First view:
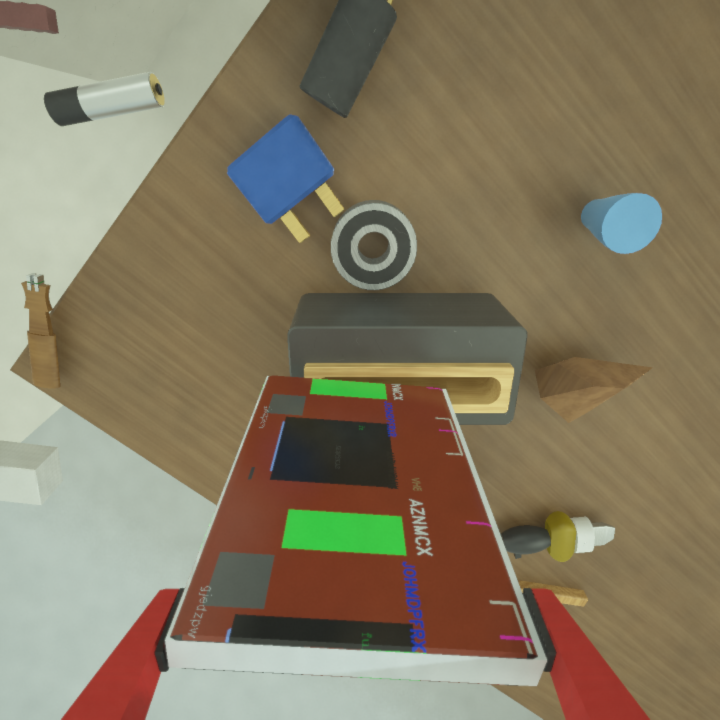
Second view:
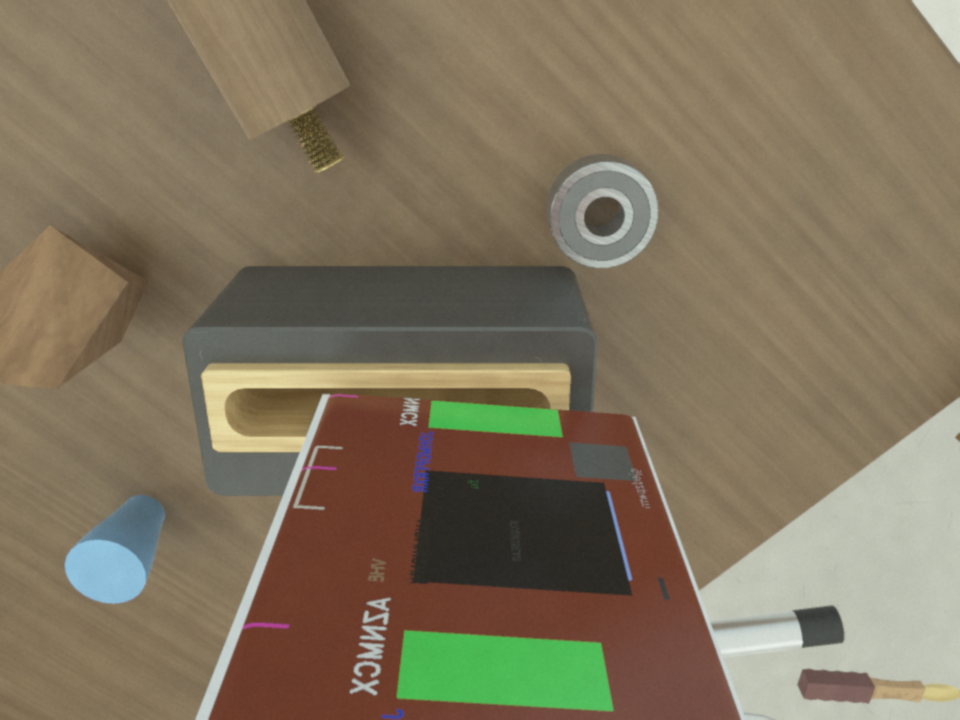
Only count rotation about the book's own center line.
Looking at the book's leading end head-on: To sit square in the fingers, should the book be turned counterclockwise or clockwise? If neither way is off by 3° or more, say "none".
clockwise
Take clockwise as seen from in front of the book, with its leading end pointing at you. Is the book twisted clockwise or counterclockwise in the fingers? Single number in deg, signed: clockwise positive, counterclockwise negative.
-5
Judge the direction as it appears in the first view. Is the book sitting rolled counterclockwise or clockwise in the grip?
clockwise
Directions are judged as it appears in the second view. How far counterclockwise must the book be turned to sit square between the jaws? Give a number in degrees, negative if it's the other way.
5
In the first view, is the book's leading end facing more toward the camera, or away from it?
away
